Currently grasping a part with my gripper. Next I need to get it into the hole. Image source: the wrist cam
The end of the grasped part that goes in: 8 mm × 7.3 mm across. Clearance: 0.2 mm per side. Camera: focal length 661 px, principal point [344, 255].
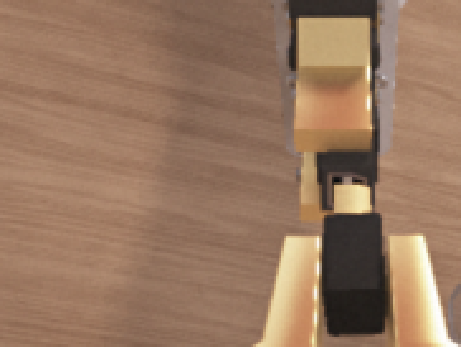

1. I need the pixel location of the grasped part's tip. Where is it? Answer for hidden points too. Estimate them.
[353, 198]

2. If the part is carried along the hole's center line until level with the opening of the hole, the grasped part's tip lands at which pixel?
[352, 156]

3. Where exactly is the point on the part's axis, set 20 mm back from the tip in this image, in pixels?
[354, 264]

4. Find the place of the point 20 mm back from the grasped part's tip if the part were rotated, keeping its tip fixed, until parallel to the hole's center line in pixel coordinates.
[354, 264]

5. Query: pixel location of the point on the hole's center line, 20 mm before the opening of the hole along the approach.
[347, 247]

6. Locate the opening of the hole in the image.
[347, 190]

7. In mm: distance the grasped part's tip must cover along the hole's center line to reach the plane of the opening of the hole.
15 mm

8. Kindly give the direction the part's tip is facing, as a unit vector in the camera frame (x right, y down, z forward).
[0.00, -0.70, 0.72]

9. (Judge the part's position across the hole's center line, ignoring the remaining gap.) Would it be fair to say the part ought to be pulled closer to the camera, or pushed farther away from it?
pushed

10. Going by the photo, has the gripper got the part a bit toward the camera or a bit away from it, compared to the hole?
A bit toward the camera, 10 mm.
